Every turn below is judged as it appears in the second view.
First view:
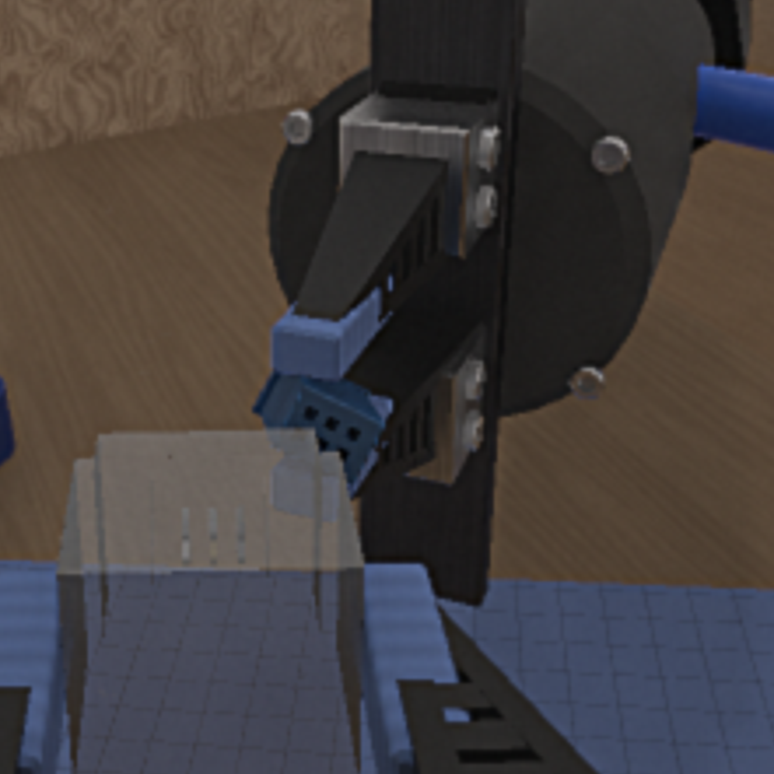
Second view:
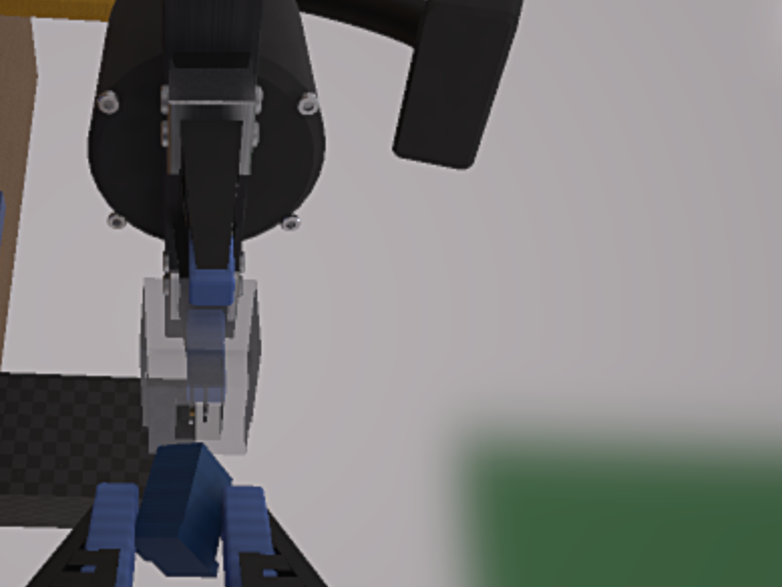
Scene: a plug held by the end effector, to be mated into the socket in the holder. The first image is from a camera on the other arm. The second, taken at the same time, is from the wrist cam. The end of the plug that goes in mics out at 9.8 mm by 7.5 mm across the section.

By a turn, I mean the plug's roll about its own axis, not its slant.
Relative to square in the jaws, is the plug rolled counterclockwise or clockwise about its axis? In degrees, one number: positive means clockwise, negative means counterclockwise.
-29
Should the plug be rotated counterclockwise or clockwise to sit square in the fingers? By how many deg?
29° clockwise
